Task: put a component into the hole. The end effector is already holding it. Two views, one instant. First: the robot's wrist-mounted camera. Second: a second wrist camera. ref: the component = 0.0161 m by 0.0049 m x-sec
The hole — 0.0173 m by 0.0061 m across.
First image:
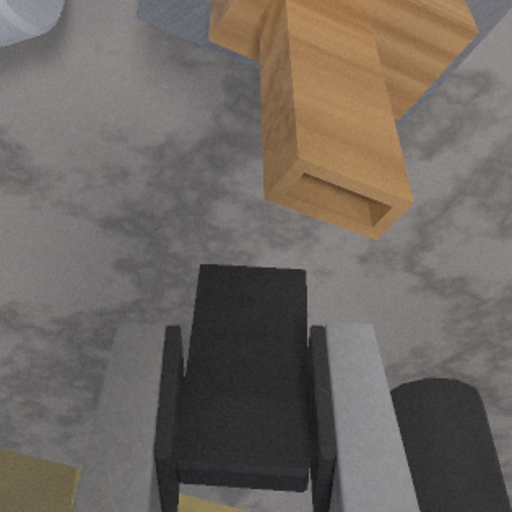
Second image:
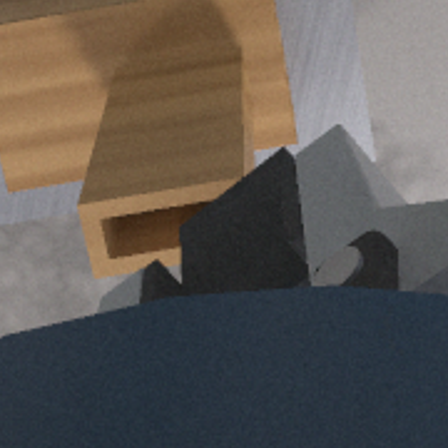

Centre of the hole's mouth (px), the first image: (339, 201)
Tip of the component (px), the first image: (253, 274)
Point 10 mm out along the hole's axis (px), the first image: (346, 256)
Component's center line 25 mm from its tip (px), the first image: (242, 460)
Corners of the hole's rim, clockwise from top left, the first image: (304, 172), (393, 206), (372, 227), (284, 195)
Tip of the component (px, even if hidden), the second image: (243, 197)
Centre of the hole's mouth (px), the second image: (168, 228)
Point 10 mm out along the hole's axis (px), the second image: (163, 270)
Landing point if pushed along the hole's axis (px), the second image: (243, 154)
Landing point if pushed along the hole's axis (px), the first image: (252, 209)
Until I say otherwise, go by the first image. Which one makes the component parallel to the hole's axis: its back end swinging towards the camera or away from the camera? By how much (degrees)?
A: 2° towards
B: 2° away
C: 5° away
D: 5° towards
B
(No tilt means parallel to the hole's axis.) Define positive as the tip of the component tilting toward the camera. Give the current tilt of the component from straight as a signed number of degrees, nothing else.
-2
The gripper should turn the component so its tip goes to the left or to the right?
So the tip goes to the left.
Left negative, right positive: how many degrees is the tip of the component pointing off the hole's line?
3°
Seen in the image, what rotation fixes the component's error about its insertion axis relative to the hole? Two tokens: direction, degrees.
clockwise 29
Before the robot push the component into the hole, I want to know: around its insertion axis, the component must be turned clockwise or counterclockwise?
Clockwise
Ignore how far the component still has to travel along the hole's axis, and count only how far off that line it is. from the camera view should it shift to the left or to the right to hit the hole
to the right
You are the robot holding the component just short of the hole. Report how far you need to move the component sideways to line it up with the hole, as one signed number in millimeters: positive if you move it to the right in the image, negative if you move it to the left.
+14.5 mm
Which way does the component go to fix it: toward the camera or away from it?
Toward the camera, 0.9 mm.
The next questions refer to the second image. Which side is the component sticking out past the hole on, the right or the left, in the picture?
right
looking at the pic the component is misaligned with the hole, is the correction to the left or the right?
to the left
